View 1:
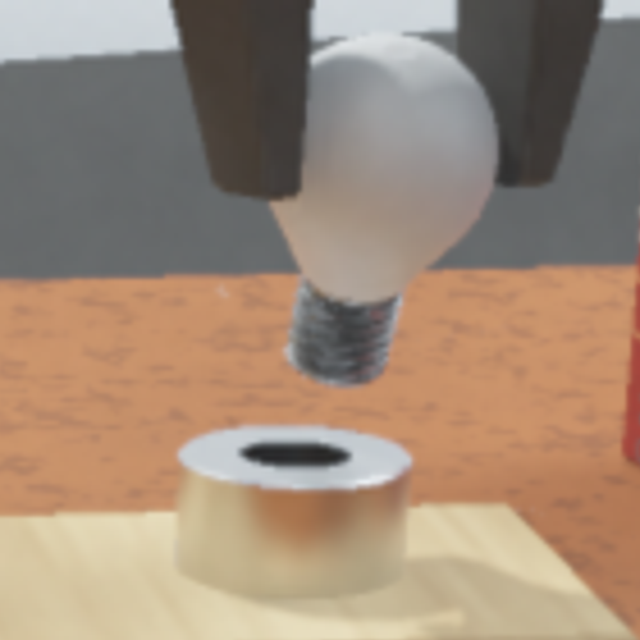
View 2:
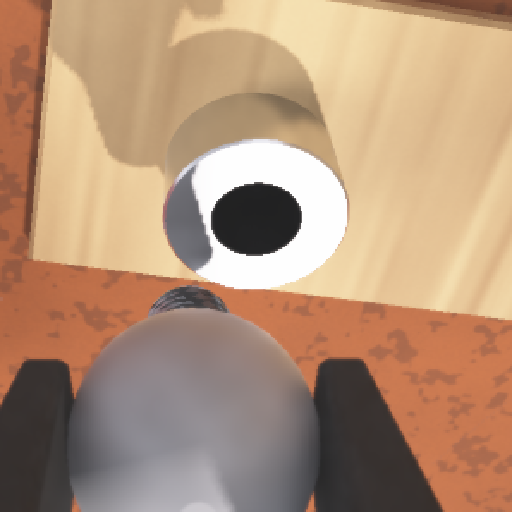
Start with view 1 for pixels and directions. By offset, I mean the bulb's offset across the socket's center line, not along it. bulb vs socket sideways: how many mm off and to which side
3.9 mm, right

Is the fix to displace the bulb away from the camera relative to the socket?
No

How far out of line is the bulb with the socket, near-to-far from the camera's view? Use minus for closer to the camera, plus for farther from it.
+14.9 mm

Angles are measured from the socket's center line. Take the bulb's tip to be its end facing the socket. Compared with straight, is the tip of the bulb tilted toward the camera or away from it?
The tip is tilted 20° away from the camera.

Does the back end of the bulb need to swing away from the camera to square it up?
Yes

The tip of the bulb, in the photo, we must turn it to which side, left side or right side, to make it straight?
right
